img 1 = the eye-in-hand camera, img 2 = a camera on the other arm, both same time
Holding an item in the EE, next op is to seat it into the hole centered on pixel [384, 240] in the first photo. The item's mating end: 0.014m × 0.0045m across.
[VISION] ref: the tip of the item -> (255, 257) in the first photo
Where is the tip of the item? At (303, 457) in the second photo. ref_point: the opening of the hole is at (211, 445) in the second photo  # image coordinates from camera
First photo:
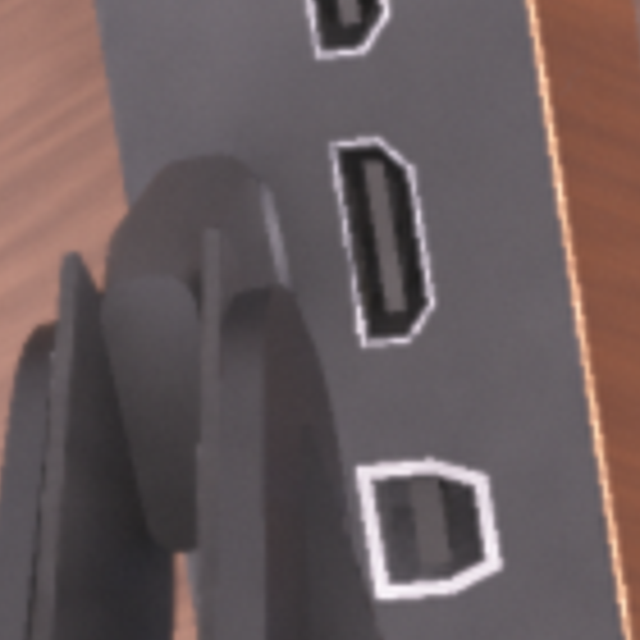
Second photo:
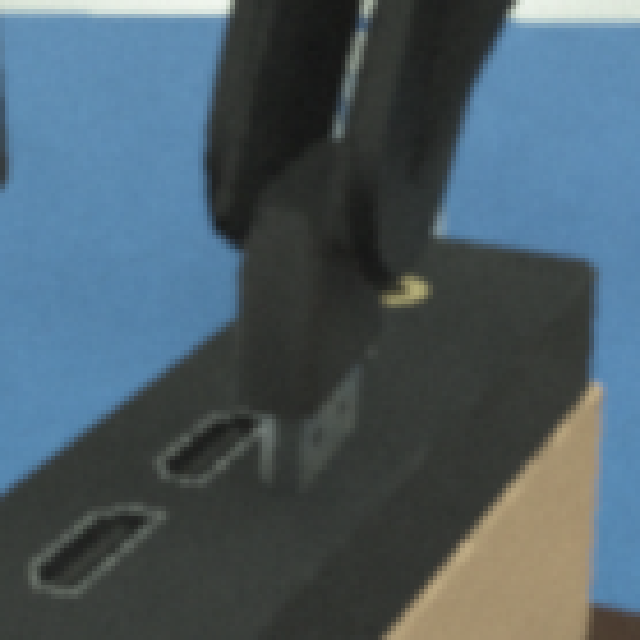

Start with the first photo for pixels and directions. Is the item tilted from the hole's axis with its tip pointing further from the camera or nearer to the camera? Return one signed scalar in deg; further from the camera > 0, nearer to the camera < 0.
0
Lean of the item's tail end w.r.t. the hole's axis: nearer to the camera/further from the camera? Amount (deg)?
0°
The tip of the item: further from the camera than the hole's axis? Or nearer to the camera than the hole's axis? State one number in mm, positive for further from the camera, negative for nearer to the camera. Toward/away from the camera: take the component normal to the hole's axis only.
2.9
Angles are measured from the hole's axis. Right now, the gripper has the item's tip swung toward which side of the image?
Right
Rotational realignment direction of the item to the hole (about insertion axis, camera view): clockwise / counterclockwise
clockwise
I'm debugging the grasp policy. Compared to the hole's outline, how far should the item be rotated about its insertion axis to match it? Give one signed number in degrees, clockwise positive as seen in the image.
4°
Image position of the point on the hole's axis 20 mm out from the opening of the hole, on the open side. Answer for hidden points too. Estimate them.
(376, 354)
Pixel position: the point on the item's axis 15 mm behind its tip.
(213, 336)
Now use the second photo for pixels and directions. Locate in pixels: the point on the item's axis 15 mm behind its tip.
(313, 307)
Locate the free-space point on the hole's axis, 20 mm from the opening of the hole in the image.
(202, 238)
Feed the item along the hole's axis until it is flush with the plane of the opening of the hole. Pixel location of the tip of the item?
(303, 463)
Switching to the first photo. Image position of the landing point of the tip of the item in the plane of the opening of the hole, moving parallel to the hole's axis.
(256, 254)
